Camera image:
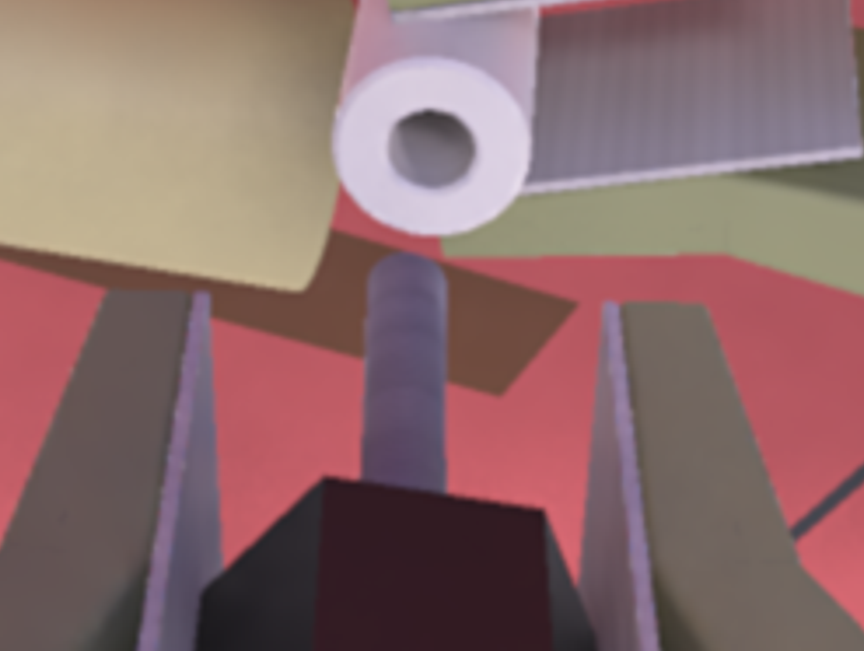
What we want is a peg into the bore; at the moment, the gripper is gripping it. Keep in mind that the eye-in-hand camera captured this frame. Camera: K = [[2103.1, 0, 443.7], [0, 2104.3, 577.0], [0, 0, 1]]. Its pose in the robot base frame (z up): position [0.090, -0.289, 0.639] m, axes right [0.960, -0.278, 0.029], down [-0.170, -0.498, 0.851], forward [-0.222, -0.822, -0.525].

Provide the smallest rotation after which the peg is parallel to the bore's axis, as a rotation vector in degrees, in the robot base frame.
[-1, -3, 1]
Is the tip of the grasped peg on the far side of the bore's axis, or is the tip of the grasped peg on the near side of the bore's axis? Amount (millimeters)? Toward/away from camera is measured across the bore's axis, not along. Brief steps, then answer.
Tip at (406, 281), bore at (430, 152)
Gap along the axis ≈ 10.9 mm
Pushed straight in, it lands at (420, 180)
Its miss has a component of 29.8 px to the far side
Scale that way ≈ 15.18 px/mm
Offset = 29.8 / 15.18 = 2.0 mm
Answer: far side, 2.0 mm
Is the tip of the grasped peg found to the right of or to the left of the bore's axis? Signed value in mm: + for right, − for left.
-0.3
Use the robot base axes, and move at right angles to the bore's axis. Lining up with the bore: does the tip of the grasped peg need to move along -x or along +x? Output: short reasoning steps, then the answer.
Move right ≈ 0.3 mm, along [0.92, -0.37, 0.12]
Move to the far side ≈ -2.0 mm, along [-0.39, -0.87, 0.29]
x: 0.3 × 0.92 + -2.0 × -0.39 = 1.1 mm
Answer: +x
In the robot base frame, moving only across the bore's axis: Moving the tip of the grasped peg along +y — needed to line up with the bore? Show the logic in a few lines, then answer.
Move right ≈ 0.3 mm, along [0.92, -0.37, 0.12]
Move to the far side ≈ -2.0 mm, along [-0.39, -0.87, 0.29]
y: 0.3 × -0.37 + -2.0 × -0.87 = 1.6 mm
Answer: yes
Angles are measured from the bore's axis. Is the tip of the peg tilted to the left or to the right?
The tip is tilted to the left.
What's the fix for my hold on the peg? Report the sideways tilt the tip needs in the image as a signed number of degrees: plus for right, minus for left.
4°
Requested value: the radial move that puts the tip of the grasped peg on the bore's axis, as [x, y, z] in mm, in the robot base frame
[1.1, 1.6, -0.5]
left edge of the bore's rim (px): (386, 145)
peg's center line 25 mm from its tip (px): (401, 581)
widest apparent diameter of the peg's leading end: 62 px
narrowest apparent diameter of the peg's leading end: 52 px
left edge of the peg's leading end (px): (376, 278)
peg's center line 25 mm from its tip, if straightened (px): (366, 577)
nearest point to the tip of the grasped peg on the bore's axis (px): (417, 251)
